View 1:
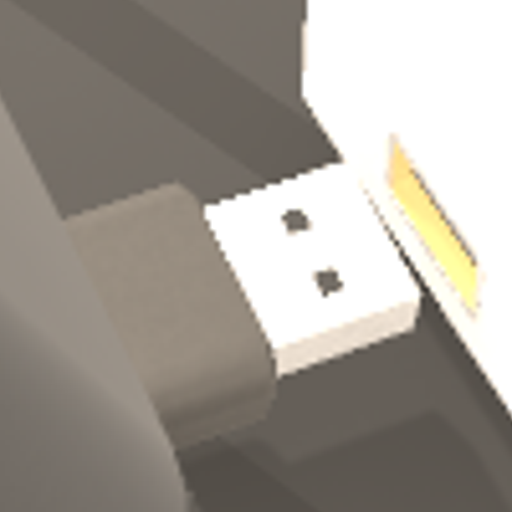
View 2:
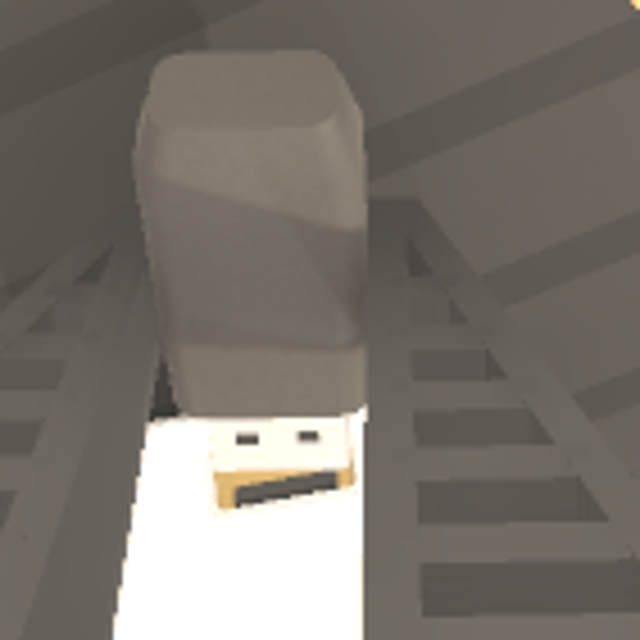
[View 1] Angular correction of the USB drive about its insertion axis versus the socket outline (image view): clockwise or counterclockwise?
counterclockwise
